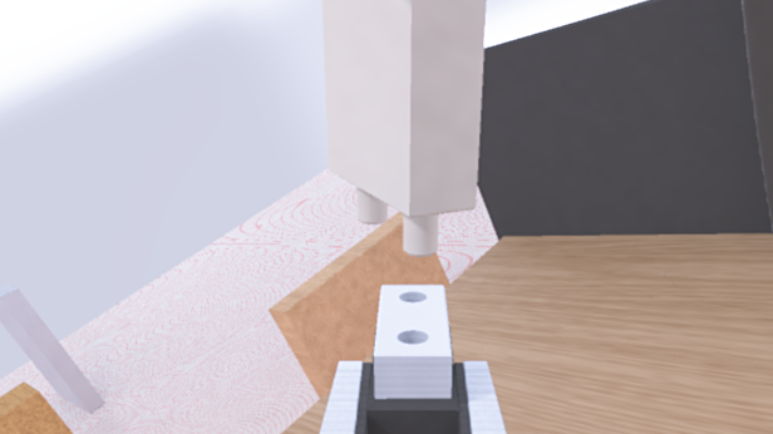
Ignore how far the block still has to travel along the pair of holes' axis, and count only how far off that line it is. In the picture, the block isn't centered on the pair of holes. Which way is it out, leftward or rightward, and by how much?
Leftward, 3.4 mm
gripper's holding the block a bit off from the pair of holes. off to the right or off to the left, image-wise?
to the left
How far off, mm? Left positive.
3.4 mm
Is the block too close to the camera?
Yes.
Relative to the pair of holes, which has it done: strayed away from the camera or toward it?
toward
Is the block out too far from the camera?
No
